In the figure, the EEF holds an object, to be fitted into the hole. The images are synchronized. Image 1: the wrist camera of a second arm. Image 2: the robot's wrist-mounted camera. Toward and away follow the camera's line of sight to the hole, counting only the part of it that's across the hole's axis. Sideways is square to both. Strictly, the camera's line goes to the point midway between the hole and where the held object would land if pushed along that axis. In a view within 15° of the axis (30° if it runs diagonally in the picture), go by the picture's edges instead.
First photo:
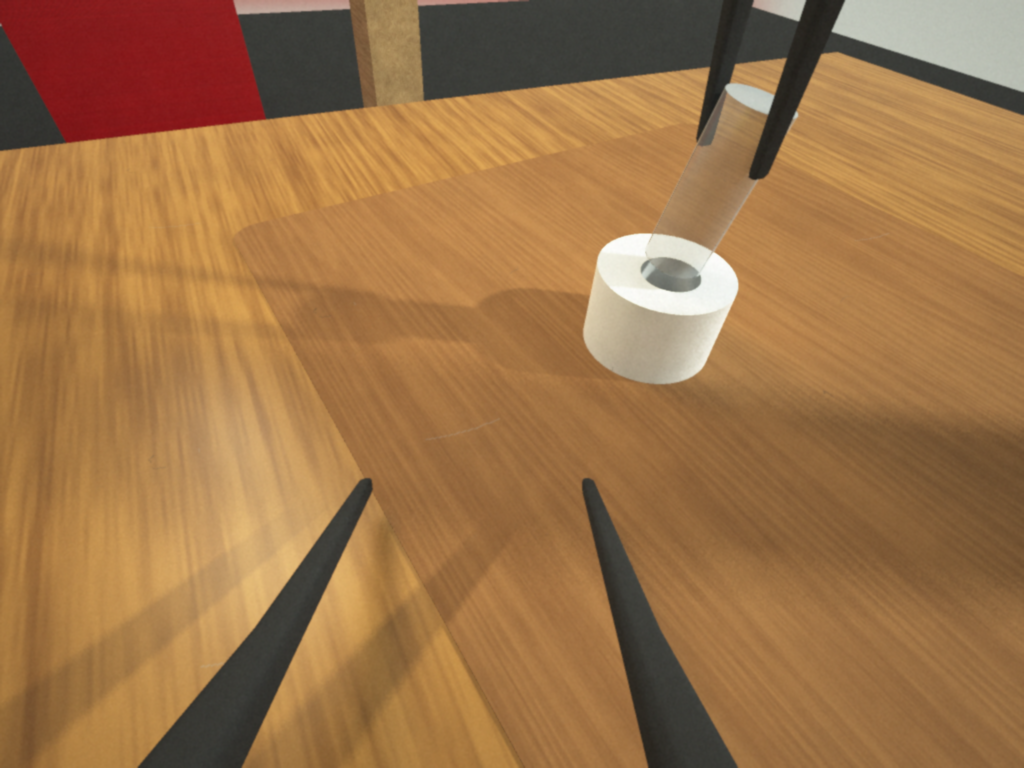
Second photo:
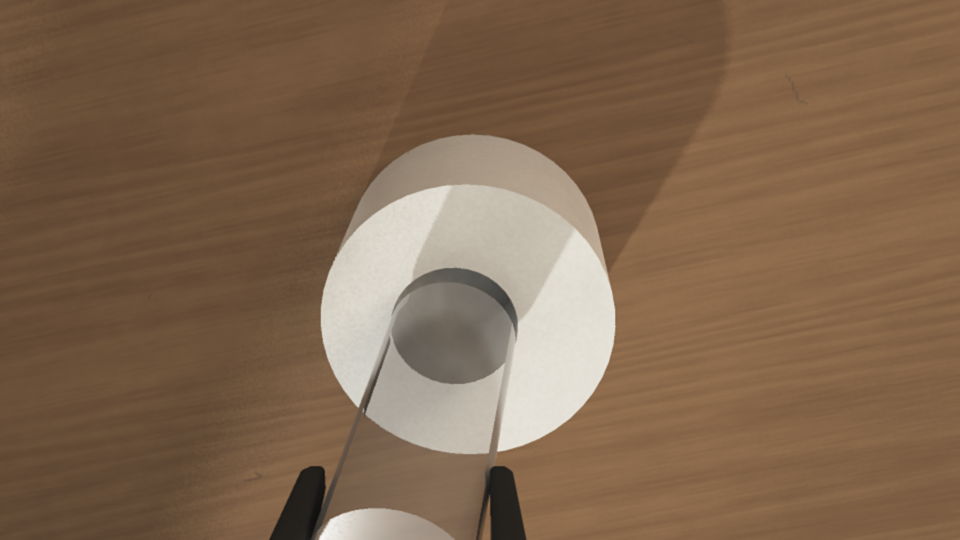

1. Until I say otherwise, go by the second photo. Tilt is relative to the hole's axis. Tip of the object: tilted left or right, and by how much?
Right by 5°
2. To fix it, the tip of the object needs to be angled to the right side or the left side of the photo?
It needs to be angled to the left side.
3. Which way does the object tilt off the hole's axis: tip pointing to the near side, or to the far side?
near side
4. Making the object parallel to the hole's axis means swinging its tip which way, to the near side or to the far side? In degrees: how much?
9° to the far side
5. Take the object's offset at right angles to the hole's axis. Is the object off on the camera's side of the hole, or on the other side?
the camera's side
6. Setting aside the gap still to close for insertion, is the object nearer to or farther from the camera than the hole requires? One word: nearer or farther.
nearer
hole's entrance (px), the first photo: [670, 274]
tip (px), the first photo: [672, 261]
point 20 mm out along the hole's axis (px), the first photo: [687, 223]
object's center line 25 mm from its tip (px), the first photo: [708, 196]
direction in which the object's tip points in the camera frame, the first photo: [-0.23, 0.64, 0.73]
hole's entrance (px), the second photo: [454, 327]
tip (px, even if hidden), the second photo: [453, 333]
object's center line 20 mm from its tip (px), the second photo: [433, 406]
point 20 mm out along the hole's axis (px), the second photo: [448, 381]
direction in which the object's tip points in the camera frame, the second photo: [0.12, -0.49, 0.86]
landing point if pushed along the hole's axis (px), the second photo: [454, 320]
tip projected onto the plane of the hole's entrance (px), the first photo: [667, 274]
